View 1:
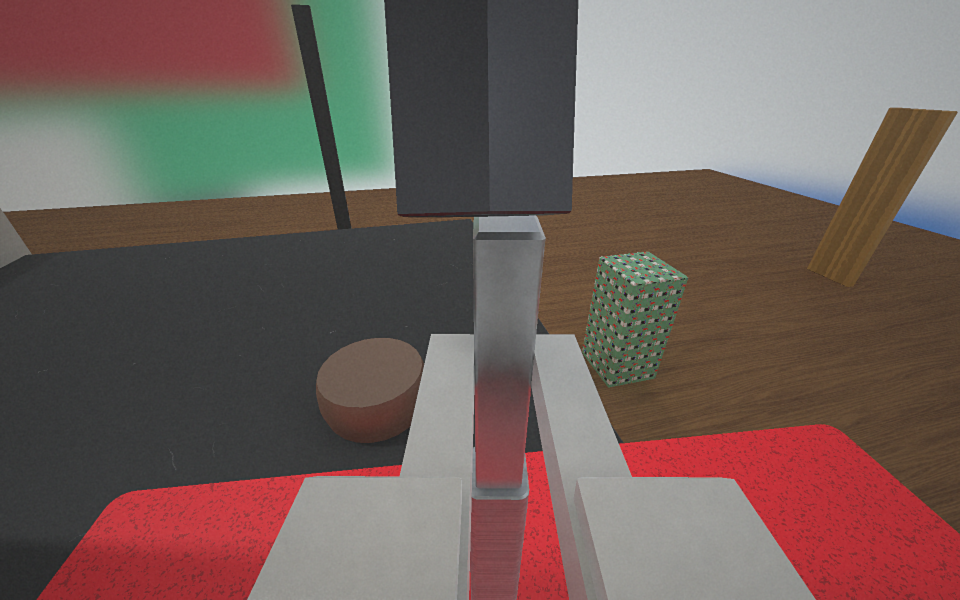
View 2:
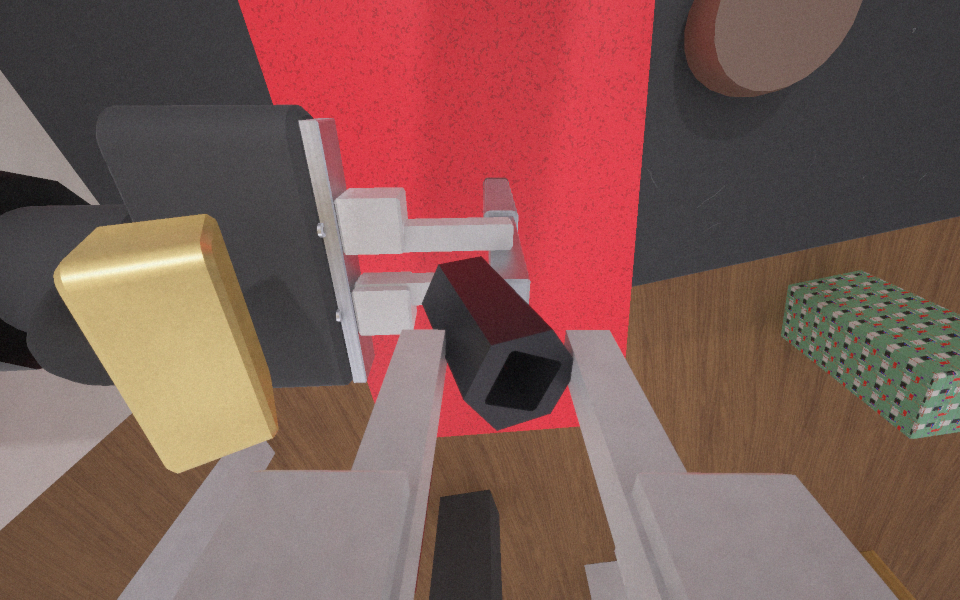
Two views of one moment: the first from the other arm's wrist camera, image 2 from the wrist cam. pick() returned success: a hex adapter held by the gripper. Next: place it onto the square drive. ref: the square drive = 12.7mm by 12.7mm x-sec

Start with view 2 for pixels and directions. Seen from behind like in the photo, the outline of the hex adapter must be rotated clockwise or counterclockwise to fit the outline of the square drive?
counterclockwise
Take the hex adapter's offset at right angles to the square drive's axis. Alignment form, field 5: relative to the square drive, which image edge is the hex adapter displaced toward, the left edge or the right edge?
Left edge
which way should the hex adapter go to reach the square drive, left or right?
right
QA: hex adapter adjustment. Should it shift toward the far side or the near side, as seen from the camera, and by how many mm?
Far side, 5.0 mm
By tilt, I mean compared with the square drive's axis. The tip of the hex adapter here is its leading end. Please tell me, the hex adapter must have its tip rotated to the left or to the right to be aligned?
To the right.
